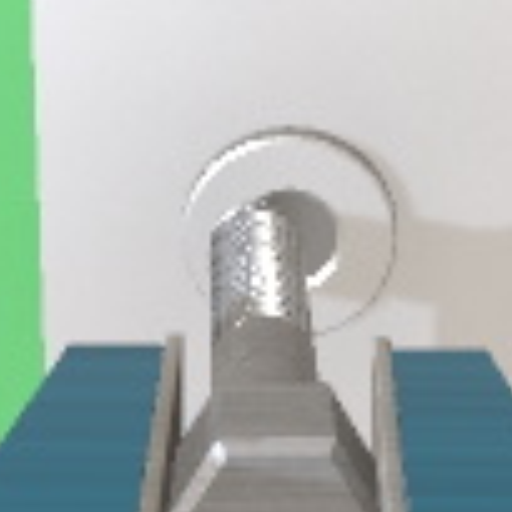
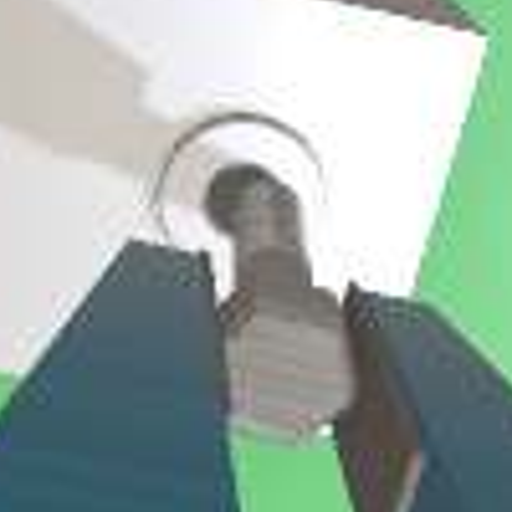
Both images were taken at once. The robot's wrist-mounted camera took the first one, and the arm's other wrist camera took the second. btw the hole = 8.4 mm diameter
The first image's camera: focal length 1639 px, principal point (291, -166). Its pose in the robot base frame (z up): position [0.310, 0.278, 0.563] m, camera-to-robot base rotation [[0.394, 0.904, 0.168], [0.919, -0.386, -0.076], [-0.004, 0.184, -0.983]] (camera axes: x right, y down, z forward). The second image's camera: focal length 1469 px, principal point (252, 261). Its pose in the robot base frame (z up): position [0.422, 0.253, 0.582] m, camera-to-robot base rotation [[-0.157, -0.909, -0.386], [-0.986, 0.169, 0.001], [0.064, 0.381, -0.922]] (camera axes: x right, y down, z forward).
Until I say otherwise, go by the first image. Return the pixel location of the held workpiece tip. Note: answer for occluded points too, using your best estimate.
(254, 243)

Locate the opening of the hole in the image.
(289, 240)

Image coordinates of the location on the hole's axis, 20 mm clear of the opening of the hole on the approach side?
(288, 354)

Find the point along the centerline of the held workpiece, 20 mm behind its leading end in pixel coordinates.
(263, 359)

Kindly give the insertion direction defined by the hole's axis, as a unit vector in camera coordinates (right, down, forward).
[0.00, -0.18, 0.98]

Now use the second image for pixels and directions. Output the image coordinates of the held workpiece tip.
(268, 213)

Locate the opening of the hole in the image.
(242, 201)

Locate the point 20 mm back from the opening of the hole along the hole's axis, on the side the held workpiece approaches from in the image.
(254, 271)

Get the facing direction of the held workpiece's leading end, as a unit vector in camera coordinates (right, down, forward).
[-0.01, -0.37, 0.93]

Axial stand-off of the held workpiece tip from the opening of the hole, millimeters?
1 mm

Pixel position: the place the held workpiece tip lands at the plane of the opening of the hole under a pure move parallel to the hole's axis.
(267, 209)

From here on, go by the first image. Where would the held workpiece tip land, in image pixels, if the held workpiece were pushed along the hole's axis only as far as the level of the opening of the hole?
(255, 237)

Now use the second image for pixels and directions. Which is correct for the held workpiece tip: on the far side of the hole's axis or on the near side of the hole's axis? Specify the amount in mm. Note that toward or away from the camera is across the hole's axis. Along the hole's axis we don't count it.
1 mm to the far side

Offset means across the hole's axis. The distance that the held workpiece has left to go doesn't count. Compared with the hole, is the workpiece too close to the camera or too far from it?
Too far

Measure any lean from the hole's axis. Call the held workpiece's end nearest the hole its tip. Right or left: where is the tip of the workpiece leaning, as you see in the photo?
right

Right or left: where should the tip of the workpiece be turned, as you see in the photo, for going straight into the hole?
left

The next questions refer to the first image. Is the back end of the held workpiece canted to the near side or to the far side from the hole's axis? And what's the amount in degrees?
0°
